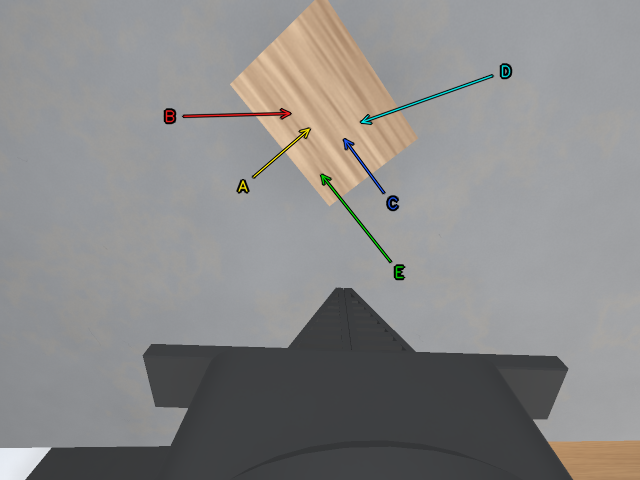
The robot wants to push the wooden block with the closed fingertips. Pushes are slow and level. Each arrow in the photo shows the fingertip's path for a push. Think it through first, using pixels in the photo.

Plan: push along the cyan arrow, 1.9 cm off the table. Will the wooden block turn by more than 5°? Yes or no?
Center of mass: (326, 112)
Path: (492, 75) to (361, 122)
Looking along the push, its line passes 0.7 cm left of the center of mass.
Pushing on the left turns it clockwise.
Answer: Yes
